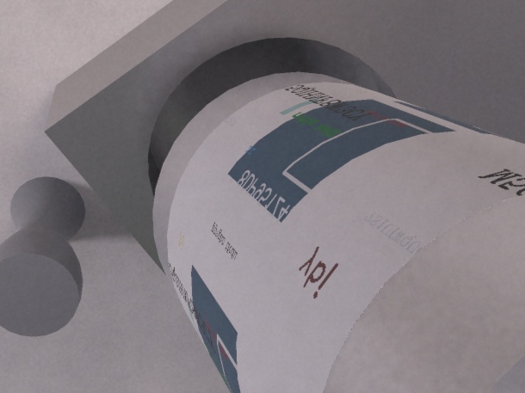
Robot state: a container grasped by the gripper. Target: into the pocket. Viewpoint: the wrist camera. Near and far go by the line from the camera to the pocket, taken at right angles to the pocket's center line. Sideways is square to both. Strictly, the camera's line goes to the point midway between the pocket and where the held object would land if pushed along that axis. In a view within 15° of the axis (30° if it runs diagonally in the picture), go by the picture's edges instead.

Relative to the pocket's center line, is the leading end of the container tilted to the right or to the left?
Left
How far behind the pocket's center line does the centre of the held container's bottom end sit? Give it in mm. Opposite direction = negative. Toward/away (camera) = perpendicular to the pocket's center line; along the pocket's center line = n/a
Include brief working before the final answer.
Leading end at (286, 207), pocket at (278, 161)
Gap along the axis ≈ 16.3 mm
Pushed straight in, it lands at (274, 172)
Its miss has a component of 9.1 px away from the viewer
Scale that way ≈ 4.08 px/mm
Offset = 9.1 / 4.08 = 2.2 mm
Answer: 2.2
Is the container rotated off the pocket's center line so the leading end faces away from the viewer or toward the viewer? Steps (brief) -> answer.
Leading end at (286, 207)
50 mm back along its center line: (408, 310)
If it were straight, that would be at (346, 369)
The difference has a component of 31.0 px toward the viewer
At about 5.76 px/mm, that's 31.0 / 5.76 = 5.4 mm
Its tail end leans asin(5.4 / 50) = 6° that way, so its leading end points away from the viewer
Answer: Away
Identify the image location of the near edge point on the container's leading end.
(239, 92)
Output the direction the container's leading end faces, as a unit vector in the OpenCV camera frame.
[-0.13, -0.13, 0.98]
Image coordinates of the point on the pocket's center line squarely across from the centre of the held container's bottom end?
(291, 195)
